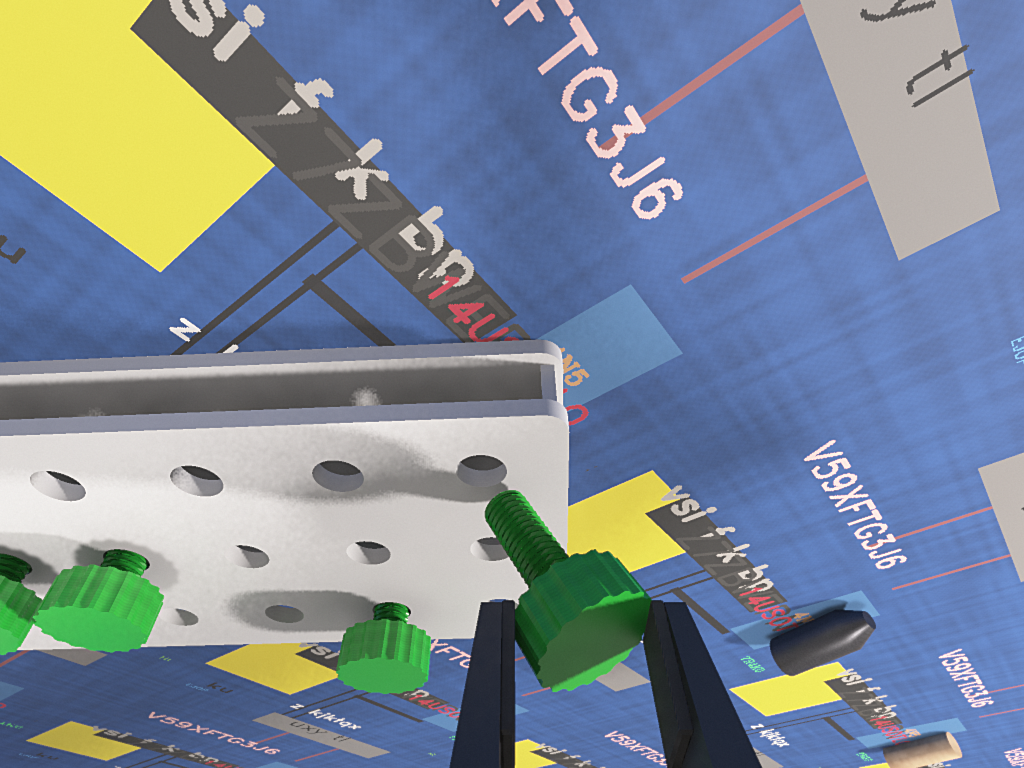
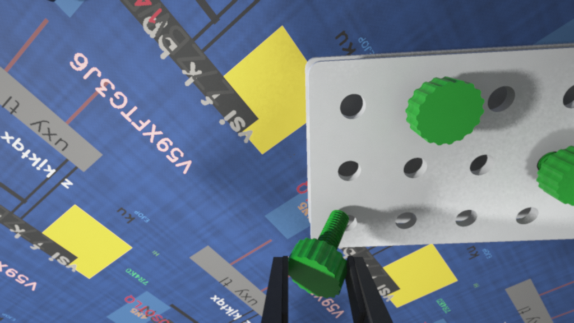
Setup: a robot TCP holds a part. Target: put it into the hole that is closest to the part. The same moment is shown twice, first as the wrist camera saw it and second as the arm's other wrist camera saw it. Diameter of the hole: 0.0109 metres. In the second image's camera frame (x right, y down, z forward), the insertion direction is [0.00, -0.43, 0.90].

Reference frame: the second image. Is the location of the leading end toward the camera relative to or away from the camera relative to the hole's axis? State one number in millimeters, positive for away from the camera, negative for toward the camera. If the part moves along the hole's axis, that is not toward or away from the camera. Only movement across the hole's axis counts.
-8

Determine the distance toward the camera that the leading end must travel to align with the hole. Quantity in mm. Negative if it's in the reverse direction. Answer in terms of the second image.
-8
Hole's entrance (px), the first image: (481, 471)
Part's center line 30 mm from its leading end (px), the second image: (317, 264)
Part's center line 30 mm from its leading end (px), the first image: (577, 613)
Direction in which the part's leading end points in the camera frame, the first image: [-0.45, -0.49, 0.74]
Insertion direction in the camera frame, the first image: [0.00, -0.69, 0.73]

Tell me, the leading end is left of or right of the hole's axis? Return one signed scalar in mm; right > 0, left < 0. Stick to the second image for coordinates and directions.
-2

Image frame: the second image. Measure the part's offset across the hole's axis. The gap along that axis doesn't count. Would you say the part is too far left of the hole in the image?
Yes
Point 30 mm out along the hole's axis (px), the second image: (360, 268)
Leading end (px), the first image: (503, 506)
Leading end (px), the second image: (339, 216)
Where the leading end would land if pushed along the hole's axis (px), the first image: (504, 491)
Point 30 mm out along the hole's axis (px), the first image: (475, 604)
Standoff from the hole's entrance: 4 mm
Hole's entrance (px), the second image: (346, 223)
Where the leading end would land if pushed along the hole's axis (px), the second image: (338, 211)

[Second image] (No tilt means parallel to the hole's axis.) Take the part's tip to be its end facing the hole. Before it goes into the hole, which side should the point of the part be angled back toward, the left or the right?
It should be angled back toward the left.

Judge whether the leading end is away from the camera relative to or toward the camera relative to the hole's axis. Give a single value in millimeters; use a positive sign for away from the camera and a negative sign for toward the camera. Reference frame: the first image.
7

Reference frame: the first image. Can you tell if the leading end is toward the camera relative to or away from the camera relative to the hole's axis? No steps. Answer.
Away
